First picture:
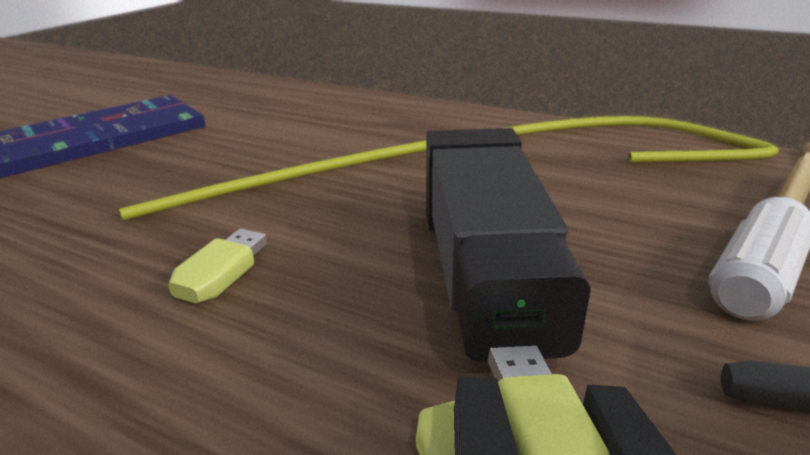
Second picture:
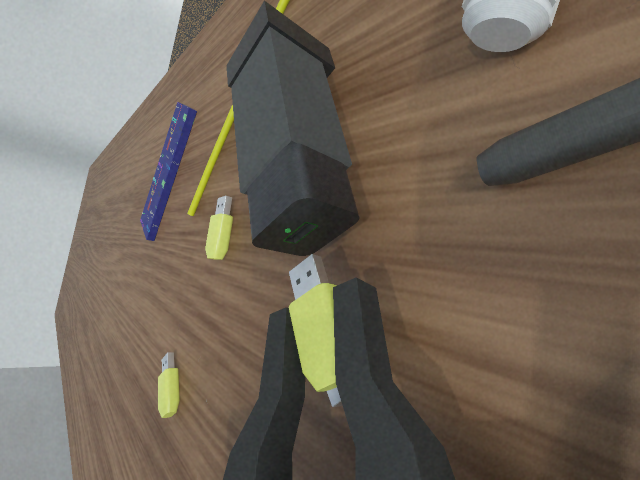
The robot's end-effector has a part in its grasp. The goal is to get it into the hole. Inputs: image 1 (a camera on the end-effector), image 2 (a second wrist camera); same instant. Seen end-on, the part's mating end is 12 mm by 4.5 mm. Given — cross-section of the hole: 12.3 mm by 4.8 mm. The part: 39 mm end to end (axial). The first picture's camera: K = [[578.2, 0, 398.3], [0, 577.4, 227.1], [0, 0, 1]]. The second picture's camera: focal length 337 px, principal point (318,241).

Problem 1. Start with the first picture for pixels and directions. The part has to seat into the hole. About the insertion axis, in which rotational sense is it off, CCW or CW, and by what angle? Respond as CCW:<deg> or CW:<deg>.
CW:6
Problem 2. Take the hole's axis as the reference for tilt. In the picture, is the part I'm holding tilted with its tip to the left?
Yes
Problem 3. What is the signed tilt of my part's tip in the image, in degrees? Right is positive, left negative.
-6°
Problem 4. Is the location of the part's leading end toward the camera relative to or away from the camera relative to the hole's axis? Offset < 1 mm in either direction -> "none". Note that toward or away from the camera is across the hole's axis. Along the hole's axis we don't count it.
away
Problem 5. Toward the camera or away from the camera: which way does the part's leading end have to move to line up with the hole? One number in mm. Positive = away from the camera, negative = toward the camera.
-2
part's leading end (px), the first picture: (512,353)
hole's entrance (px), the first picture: (519,319)
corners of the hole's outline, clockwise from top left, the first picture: (495,312), (543,310), (541,325), (494,327)
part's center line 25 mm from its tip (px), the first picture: (550,435)
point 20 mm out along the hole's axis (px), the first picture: (539,375)
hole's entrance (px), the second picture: (300,233)
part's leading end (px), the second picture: (304,264)
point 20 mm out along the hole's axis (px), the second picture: (310,288)
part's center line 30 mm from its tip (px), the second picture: (327,352)
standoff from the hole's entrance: 9 mm
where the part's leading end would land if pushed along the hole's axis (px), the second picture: (300,239)
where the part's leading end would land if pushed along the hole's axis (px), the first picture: (504,328)
